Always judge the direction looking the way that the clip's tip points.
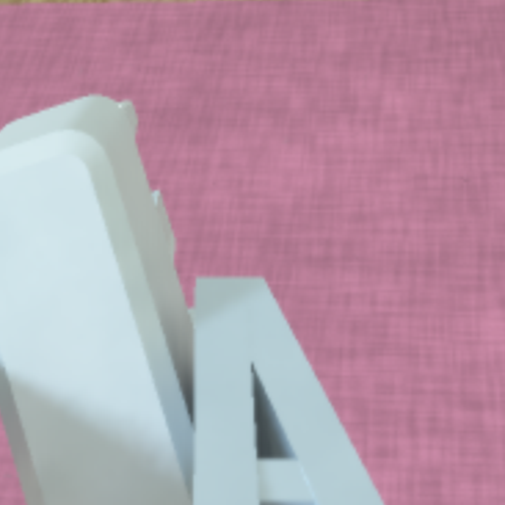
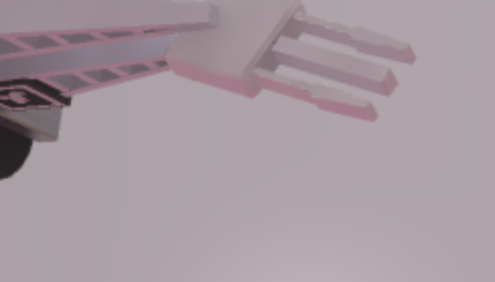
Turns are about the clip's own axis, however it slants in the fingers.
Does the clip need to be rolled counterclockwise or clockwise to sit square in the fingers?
Clockwise

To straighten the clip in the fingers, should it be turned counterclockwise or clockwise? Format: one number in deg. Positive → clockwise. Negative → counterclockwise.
18

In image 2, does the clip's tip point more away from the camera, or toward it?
Toward
